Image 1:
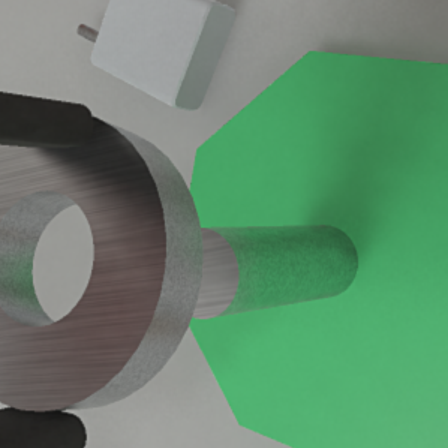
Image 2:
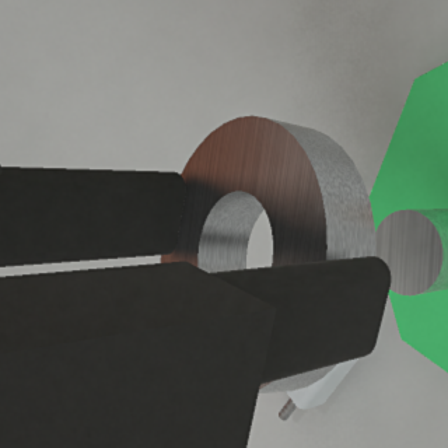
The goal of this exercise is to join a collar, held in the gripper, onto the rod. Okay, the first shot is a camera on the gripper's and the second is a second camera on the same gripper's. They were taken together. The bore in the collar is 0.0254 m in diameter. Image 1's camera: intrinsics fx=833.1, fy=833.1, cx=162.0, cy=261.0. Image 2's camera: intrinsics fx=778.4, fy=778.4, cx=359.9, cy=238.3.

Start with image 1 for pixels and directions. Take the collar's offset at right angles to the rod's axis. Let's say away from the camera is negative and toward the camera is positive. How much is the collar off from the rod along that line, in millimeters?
+0.7 mm

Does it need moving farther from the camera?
Yes.

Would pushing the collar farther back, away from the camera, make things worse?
No

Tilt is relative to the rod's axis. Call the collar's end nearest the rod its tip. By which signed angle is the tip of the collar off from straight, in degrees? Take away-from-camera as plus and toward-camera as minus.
+6°

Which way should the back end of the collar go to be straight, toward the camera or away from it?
Away from the camera, by 6°.

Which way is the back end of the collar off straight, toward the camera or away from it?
Toward the camera, by 6°.

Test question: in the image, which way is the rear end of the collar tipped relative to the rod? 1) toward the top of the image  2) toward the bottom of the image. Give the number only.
1

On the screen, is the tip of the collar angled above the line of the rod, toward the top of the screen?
No

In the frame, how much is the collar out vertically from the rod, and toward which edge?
3.8 mm, toward the top edge

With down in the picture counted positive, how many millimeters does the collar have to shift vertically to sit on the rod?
3.8 mm

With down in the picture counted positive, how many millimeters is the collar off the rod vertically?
-3.8 mm
